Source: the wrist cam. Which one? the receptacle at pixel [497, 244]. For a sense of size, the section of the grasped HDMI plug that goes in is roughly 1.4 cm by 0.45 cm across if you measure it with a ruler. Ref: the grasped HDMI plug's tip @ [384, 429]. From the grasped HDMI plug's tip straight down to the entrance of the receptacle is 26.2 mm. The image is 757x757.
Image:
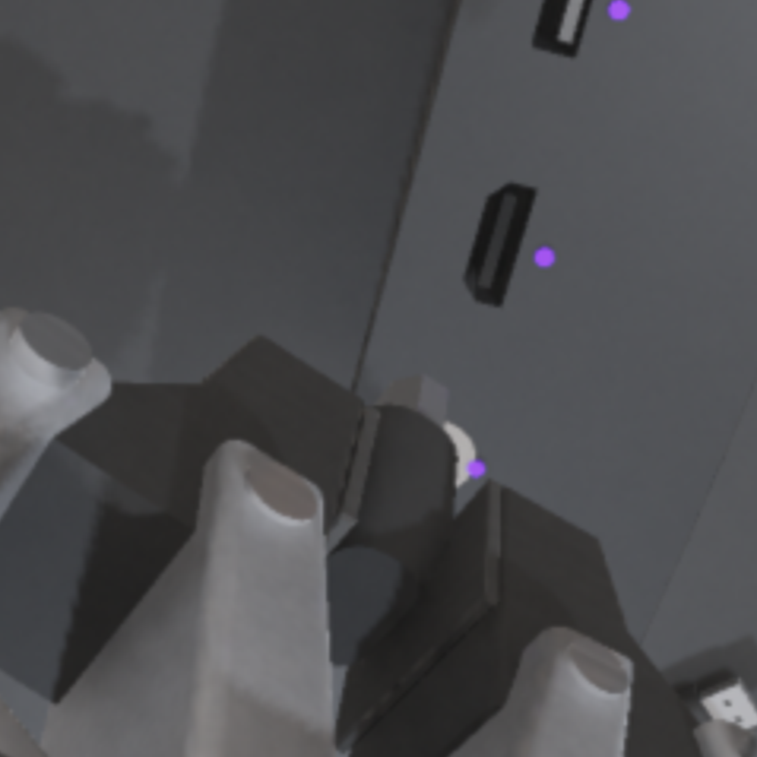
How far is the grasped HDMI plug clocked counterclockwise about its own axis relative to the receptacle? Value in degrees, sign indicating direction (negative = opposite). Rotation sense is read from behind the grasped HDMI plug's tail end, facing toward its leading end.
-20
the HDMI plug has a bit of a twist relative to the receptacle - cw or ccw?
cw
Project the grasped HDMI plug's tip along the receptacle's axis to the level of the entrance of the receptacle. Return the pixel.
[408, 313]
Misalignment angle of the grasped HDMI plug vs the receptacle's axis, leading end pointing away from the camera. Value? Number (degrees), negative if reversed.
0
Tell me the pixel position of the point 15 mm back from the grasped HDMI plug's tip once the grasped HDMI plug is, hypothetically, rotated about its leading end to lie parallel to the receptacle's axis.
[365, 521]
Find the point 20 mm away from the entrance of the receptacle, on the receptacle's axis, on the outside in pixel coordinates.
[494, 320]
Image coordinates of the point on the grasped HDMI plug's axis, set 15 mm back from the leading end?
[365, 521]
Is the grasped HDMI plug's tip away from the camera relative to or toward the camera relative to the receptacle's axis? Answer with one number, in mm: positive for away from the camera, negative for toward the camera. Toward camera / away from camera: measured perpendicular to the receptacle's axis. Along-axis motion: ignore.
9.5
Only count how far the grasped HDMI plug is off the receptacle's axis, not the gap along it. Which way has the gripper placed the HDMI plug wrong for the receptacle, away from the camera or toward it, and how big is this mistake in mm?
Away from the camera, 9.5 mm.
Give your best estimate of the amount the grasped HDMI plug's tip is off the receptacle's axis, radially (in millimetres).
12.9 mm
